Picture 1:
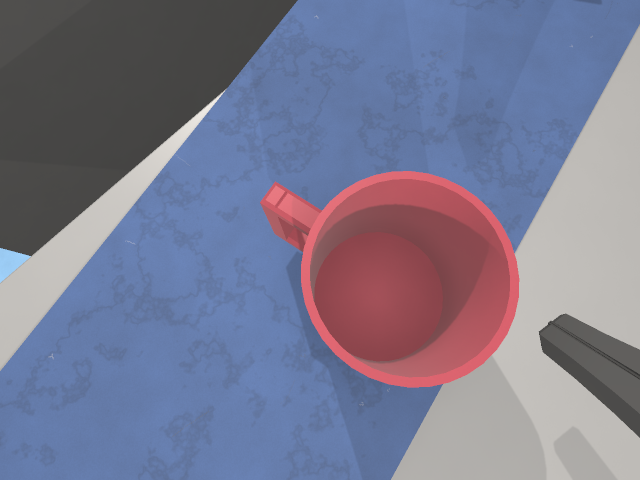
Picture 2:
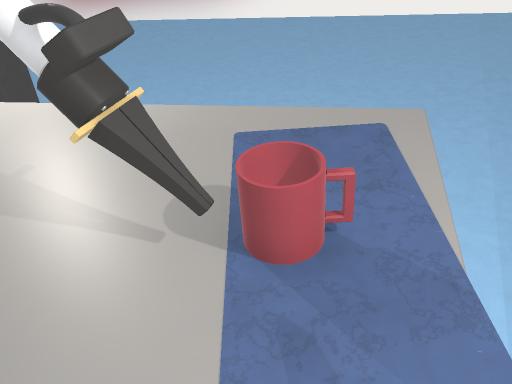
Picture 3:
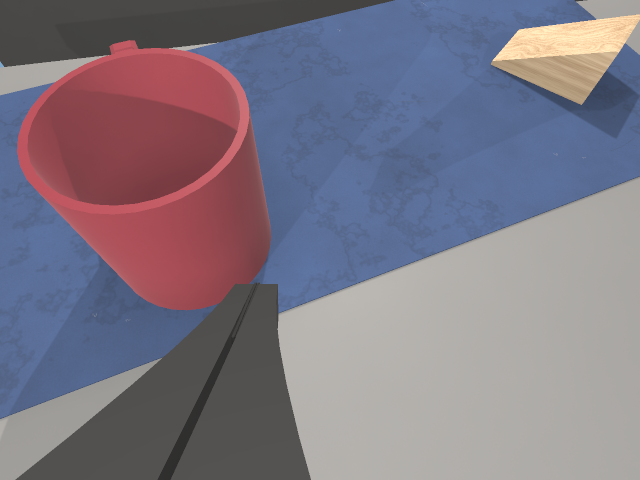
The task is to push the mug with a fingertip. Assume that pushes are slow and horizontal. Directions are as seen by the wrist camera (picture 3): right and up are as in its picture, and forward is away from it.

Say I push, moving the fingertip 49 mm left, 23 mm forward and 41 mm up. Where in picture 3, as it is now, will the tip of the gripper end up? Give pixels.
(151, 196)

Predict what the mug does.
It slides, and turns clockwise by about 20° (seen from above).
